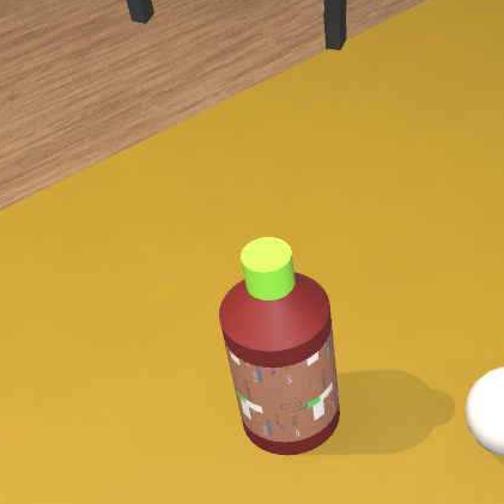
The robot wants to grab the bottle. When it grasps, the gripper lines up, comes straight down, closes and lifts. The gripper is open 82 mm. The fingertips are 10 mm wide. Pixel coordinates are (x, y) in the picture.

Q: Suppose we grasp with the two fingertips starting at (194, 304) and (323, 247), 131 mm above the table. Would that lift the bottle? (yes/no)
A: yes
